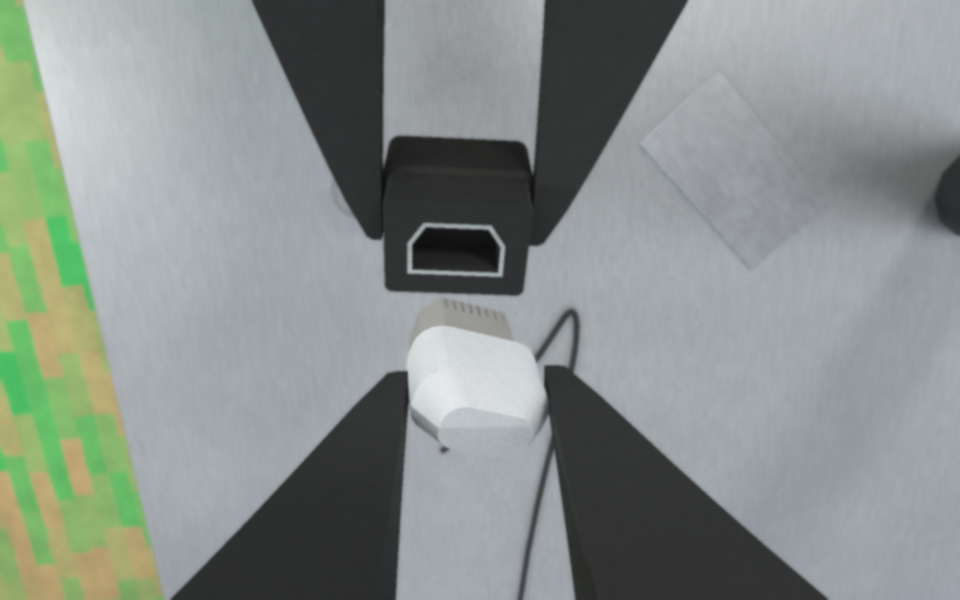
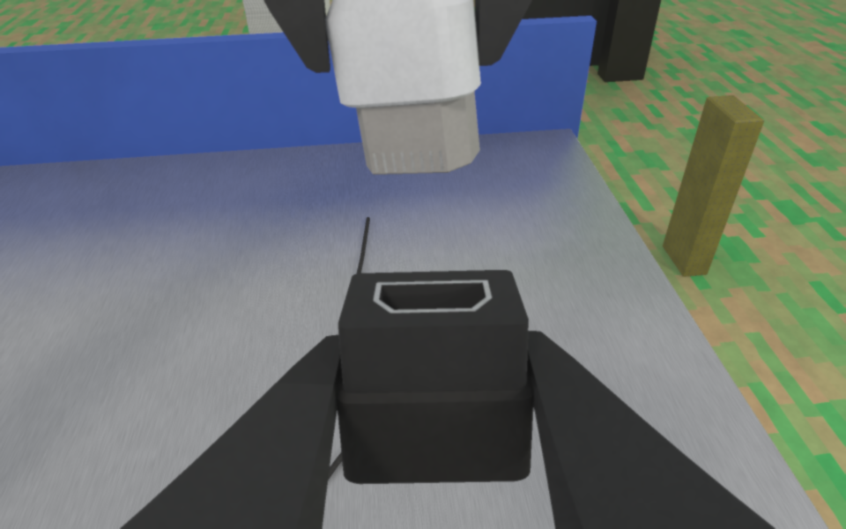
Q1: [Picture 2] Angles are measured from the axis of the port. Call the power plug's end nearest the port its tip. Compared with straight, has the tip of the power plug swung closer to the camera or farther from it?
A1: farther
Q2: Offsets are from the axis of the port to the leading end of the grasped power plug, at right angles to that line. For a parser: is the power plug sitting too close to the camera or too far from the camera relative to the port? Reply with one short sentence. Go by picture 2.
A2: It is too far from the camera.
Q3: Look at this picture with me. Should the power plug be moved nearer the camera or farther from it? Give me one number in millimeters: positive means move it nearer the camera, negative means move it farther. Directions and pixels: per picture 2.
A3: +2.8 mm
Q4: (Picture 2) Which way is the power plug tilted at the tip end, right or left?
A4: Right
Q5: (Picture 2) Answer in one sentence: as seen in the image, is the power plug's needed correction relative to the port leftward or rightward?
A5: Its needed correction is rightward.
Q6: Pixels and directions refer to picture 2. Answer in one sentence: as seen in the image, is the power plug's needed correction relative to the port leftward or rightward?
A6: Its needed correction is rightward.
